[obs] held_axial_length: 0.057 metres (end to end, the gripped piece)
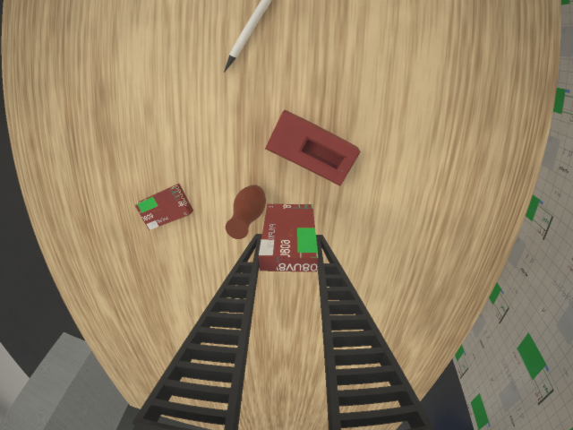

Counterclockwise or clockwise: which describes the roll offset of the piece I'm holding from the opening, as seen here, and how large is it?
Counterclockwise, 25°.
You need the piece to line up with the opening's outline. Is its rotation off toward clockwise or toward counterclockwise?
It's off toward counterclockwise.
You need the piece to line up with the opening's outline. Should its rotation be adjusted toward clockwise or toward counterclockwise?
It should be adjusted toward clockwise.
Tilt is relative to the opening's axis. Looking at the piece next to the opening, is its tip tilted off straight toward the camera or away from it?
Its tip is tilted off toward the camera.
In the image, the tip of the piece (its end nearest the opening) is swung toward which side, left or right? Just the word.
left
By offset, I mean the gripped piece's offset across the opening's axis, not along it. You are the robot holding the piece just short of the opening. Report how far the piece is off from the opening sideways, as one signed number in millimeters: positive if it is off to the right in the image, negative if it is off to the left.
-19.7 mm
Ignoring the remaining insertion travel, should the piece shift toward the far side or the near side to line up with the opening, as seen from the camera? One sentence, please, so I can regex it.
It should shift toward the near side.
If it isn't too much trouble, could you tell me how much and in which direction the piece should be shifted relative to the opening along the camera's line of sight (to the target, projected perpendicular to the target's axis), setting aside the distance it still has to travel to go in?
30.4 mm toward the camera
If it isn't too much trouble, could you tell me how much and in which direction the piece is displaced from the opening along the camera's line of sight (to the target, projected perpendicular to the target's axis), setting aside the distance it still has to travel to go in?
30.4 mm away from the camera
